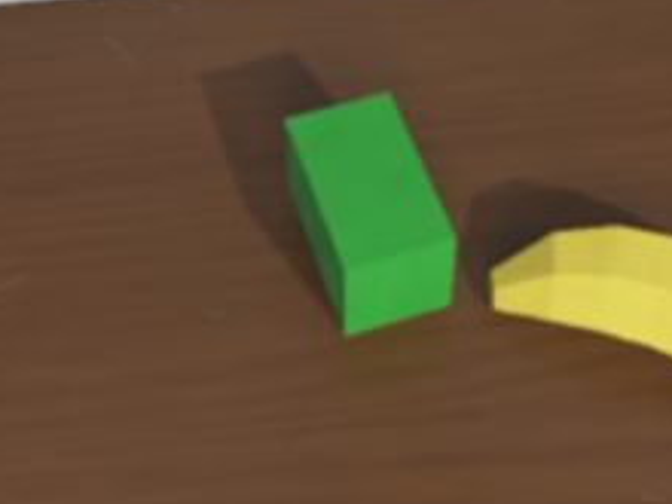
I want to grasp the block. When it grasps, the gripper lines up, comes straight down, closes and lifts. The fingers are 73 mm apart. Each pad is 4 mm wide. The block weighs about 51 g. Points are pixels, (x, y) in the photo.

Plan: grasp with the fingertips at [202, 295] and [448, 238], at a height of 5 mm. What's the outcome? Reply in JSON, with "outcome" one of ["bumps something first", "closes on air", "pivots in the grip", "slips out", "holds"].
{"outcome": "holds"}
